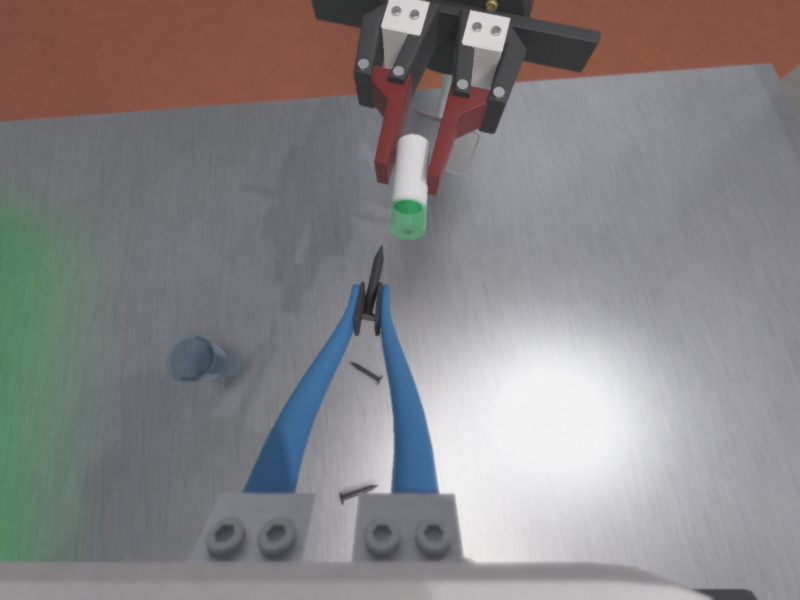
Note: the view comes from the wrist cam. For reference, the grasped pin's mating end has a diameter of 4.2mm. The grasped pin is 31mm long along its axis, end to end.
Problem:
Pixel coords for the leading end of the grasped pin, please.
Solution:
[381, 245]
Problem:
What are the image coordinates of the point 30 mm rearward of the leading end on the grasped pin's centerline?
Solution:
[366, 315]
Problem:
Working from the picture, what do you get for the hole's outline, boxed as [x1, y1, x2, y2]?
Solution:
[401, 229, 412, 234]
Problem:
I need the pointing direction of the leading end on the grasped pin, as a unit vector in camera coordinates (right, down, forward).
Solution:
[0.18, -0.93, 0.31]
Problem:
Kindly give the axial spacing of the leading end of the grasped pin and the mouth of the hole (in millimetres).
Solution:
7 mm
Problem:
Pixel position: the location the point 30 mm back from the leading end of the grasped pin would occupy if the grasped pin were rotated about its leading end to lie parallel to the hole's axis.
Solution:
[375, 317]
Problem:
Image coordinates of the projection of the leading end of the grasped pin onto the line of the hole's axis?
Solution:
[405, 247]
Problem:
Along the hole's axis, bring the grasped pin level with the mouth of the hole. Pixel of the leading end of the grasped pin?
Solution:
[383, 229]
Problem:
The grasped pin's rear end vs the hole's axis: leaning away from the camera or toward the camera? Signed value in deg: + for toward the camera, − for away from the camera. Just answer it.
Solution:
1
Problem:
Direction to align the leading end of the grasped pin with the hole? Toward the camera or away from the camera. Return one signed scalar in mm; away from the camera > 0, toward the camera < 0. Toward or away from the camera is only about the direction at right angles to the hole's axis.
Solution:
0
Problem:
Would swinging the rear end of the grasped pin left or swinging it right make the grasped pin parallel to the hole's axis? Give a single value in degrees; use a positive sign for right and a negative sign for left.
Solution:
6
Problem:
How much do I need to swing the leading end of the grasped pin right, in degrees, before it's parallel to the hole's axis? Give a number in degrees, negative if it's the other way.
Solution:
-6
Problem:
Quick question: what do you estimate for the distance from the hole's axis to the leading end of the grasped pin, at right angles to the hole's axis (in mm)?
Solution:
10 mm
